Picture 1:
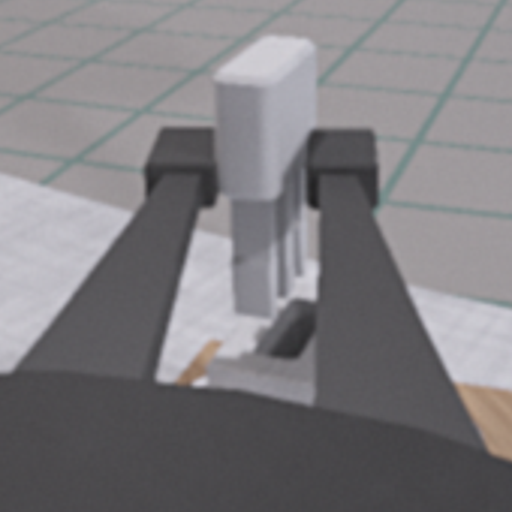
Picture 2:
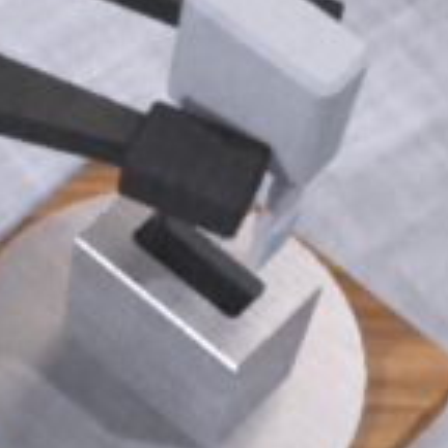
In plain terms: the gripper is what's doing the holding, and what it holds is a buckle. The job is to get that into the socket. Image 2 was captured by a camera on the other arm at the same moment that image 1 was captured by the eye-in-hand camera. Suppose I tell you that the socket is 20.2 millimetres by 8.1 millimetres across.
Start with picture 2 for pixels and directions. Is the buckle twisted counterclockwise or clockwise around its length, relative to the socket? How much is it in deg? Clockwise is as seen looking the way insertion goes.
Counterclockwise, 2°
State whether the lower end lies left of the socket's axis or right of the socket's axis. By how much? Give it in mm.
Right, 2.2 mm
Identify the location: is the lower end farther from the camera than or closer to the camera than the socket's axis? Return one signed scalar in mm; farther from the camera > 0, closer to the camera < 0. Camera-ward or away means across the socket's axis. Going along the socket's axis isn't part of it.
+3.4
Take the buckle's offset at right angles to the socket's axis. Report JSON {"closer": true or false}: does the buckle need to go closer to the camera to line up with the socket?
{"closer": true}
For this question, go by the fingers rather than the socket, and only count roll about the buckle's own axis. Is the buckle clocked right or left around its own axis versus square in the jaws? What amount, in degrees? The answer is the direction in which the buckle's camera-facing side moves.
Left, 16°
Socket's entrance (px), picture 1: (294, 327)
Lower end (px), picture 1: (271, 292)
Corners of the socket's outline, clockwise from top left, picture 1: (292, 296), (335, 303), (296, 361), (249, 353)
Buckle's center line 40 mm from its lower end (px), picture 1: (266, 64)
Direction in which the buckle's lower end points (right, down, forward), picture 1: [-0.01, 0.96, 0.29]
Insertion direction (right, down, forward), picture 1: [-0.01, 0.96, 0.29]
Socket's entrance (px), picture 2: (198, 261)
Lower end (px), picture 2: (224, 221)
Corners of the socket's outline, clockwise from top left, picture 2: (127, 237), (164, 203), (269, 286), (233, 322)
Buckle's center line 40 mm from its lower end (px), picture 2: (277, 25)
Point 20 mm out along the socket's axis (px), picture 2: (219, 176)
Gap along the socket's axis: 5.8 mm
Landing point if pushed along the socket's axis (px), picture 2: (218, 245)
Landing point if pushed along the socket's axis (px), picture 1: (272, 322)
